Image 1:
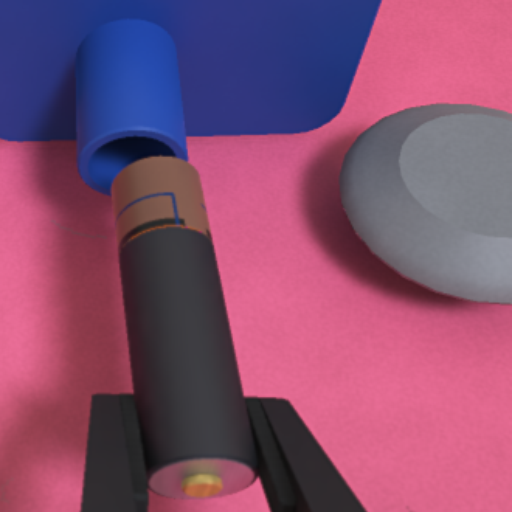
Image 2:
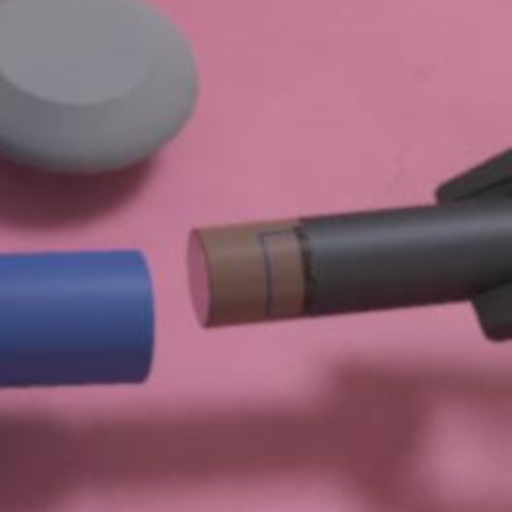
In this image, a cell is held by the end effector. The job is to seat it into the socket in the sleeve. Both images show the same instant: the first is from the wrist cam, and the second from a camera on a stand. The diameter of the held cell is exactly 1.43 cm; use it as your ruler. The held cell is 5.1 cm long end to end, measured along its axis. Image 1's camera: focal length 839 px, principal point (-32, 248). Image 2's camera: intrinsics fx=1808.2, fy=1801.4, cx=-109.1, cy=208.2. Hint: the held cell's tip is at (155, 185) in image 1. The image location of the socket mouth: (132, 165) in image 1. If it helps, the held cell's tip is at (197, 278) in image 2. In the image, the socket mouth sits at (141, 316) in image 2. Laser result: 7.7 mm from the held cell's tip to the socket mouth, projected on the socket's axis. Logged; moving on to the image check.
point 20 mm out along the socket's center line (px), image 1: (138, 262)
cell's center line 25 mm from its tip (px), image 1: (175, 314)
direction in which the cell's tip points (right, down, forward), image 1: [0.02, -0.79, 0.61]
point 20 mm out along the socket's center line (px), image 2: (282, 311)
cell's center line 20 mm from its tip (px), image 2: (338, 264)
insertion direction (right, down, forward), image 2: [-1.00, 0.03, -0.06]
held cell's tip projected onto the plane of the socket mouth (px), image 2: (142, 280)
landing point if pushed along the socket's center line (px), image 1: (152, 149)

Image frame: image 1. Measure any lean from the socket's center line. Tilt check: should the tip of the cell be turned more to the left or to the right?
right

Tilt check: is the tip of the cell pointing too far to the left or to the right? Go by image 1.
left

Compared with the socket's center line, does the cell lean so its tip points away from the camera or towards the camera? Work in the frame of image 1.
away

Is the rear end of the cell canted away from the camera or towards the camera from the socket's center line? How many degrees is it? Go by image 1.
3 degrees towards

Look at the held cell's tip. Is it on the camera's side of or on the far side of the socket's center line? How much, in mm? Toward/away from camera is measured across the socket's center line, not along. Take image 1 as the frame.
3.8 mm to the camera's side

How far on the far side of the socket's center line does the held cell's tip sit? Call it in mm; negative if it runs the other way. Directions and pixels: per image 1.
-3.8
